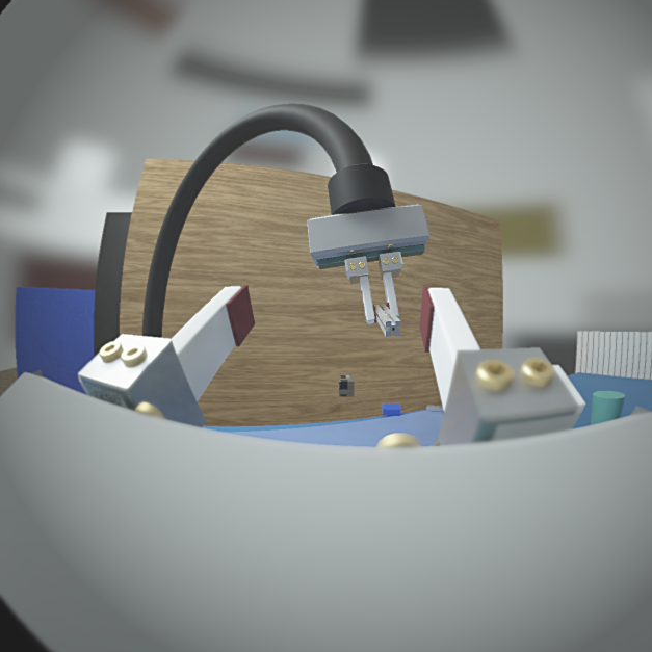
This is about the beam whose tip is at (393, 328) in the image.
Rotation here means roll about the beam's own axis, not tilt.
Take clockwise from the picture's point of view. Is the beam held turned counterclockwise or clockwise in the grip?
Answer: clockwise
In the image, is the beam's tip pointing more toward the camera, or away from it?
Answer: toward
